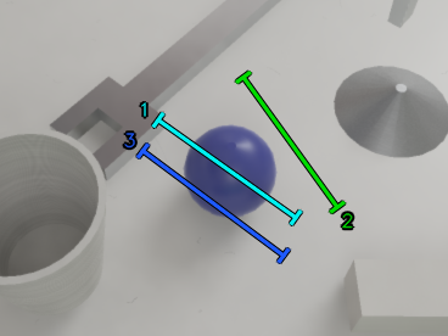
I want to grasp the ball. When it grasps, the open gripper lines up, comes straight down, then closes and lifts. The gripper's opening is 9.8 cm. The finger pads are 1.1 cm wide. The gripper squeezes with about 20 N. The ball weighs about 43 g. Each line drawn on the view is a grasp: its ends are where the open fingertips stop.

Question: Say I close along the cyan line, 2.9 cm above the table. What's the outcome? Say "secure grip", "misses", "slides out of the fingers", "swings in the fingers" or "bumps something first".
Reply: secure grip
